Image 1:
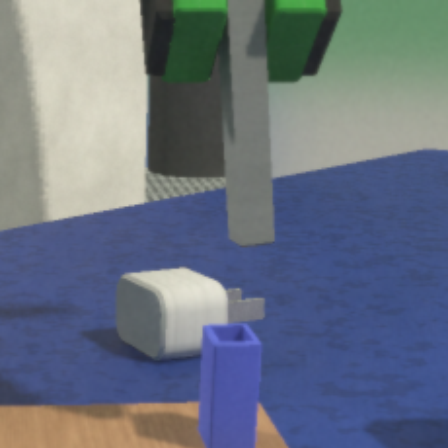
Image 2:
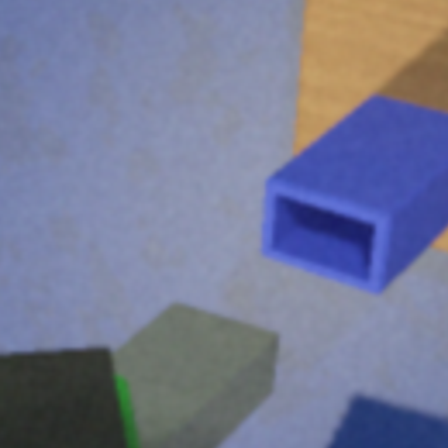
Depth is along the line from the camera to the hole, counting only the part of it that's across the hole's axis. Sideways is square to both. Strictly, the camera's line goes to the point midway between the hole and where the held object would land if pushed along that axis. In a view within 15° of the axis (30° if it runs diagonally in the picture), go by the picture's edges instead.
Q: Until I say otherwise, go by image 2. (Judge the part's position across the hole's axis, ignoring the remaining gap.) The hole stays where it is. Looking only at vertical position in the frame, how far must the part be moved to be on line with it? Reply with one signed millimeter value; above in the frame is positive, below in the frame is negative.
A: +2 mm
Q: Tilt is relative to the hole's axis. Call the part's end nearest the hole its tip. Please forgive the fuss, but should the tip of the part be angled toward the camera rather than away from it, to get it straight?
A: Yes
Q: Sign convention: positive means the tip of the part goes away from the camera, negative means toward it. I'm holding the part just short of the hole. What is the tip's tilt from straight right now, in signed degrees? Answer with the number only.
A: 7
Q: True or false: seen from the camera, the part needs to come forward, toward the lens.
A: True
